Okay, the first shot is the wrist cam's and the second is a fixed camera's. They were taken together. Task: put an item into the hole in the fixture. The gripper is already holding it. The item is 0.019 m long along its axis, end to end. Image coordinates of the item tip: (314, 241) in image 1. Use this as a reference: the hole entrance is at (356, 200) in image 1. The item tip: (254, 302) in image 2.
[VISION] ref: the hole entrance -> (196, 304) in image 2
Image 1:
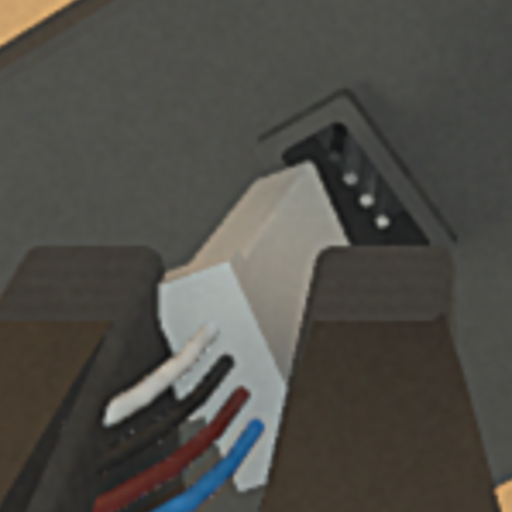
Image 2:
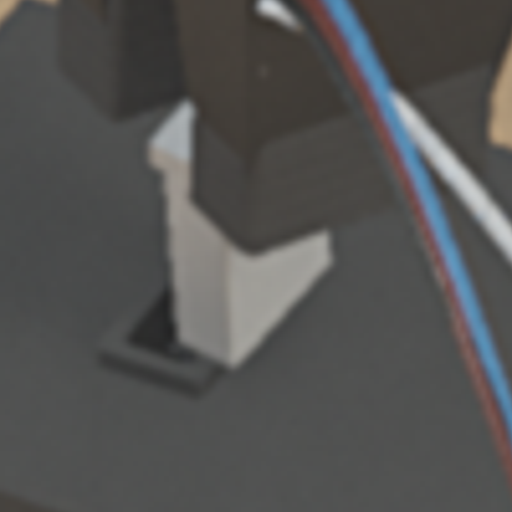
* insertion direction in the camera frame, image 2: [-0.03, 0.78, 0.62]
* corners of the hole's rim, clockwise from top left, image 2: (201, 244), (271, 267), (192, 366), (121, 342)
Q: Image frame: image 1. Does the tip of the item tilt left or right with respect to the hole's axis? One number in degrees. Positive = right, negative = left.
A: +8
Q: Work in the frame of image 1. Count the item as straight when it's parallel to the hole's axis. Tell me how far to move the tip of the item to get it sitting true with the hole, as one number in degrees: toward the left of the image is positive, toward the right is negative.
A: 8°
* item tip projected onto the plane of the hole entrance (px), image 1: (316, 233)
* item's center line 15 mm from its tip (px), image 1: (255, 342)
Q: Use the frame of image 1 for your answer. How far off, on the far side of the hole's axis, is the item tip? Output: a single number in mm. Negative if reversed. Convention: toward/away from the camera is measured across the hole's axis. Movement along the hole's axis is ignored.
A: +3.1
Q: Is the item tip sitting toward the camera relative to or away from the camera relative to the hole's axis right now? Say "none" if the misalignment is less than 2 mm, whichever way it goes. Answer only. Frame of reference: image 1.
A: away
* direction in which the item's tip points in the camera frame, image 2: [0.04, 0.66, 0.75]
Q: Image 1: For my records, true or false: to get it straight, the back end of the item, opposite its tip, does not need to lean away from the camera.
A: False
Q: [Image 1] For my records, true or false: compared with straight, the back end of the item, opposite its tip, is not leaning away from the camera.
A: True
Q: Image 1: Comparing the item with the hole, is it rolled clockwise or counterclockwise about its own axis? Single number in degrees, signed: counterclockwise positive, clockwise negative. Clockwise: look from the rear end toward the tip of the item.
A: -9
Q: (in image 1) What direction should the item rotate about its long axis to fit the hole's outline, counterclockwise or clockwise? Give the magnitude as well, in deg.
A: counterclockwise, 9°
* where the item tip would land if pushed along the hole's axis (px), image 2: (254, 316)
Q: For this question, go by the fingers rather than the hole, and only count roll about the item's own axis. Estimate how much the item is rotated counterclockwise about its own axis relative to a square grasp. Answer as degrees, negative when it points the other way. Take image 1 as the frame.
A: +22
